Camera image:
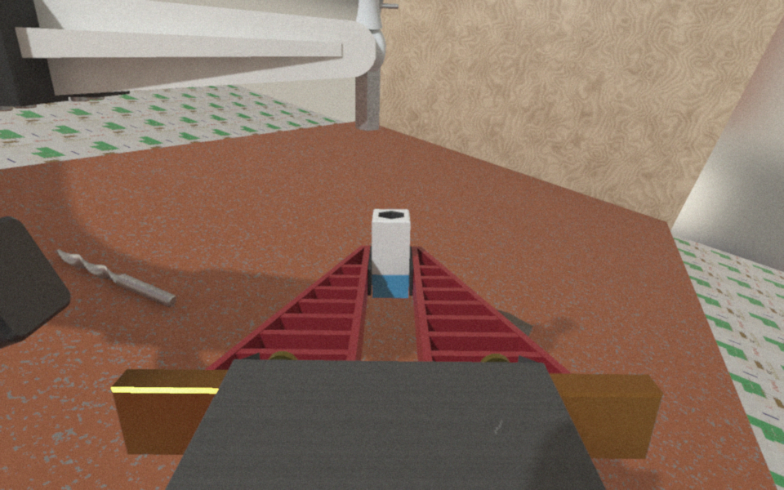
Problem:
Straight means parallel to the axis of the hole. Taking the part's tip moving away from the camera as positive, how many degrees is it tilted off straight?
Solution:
8.8°

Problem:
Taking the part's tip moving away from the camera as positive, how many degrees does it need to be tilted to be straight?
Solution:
-8.8°

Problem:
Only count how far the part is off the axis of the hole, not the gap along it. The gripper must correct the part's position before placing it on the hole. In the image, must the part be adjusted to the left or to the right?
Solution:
To the right

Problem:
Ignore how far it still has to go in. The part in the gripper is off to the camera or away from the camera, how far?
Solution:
Away from the camera, 5.4 mm.
